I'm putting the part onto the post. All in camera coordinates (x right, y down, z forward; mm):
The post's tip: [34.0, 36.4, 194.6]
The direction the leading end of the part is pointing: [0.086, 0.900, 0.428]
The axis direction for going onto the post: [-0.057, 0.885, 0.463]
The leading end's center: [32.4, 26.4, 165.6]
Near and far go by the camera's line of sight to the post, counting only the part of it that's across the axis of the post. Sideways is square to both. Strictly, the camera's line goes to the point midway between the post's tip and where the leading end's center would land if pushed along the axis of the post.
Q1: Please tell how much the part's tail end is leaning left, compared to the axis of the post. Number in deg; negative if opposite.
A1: 9
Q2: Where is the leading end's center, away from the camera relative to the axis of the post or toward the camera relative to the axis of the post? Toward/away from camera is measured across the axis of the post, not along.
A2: toward
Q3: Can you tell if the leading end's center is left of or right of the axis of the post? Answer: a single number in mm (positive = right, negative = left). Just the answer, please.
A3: 3
